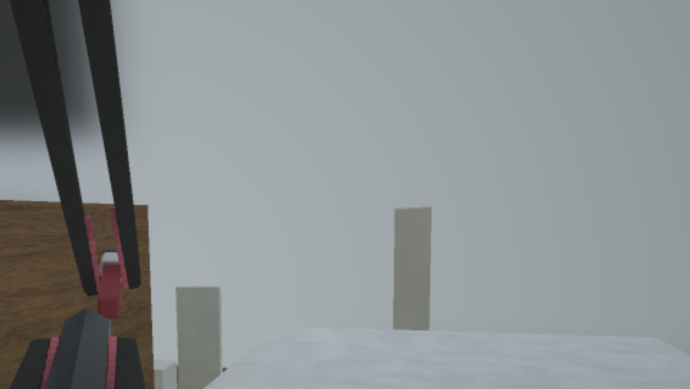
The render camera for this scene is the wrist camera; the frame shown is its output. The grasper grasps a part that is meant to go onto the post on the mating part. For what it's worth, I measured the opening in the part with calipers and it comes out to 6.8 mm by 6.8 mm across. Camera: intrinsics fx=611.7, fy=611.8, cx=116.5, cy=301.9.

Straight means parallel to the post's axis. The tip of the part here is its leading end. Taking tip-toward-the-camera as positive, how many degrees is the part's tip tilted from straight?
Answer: 2.8 degrees
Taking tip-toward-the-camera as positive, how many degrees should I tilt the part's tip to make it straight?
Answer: -2.8 degrees
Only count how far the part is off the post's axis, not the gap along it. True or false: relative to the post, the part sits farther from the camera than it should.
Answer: True
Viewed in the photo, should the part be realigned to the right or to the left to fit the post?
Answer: Right
